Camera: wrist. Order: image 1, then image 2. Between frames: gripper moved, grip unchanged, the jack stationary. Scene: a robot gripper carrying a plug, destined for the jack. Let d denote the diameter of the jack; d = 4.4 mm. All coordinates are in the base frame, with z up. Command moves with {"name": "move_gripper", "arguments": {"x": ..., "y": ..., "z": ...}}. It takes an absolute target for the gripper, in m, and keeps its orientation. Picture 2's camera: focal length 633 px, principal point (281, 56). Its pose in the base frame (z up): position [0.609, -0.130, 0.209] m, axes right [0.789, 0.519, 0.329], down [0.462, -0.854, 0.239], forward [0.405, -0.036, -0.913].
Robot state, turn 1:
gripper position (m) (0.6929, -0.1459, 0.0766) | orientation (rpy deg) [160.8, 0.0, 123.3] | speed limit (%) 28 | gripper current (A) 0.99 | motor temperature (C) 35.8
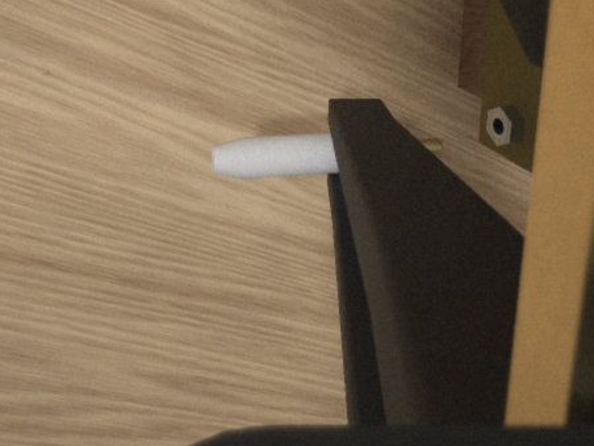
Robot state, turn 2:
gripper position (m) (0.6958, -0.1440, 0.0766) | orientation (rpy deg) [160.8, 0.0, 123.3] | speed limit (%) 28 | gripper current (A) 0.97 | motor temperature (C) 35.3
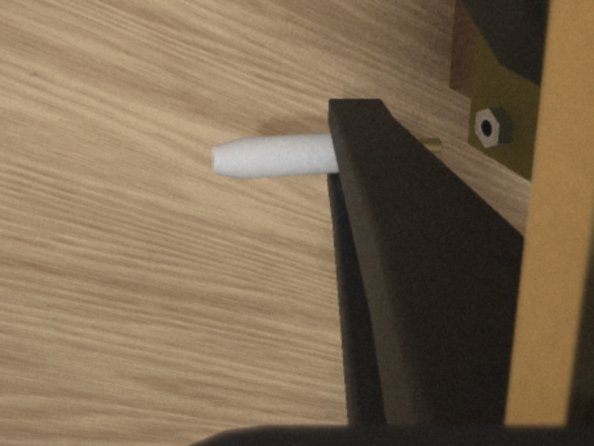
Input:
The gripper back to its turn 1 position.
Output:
{"name": "move_gripper", "arguments": {"x": 0.6929, "y": -0.1459, "z": 0.0766}}
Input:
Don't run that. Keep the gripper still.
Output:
{"name": "move_gripper", "arguments": {"x": 0.6958, "y": -0.1440, "z": 0.0766}}
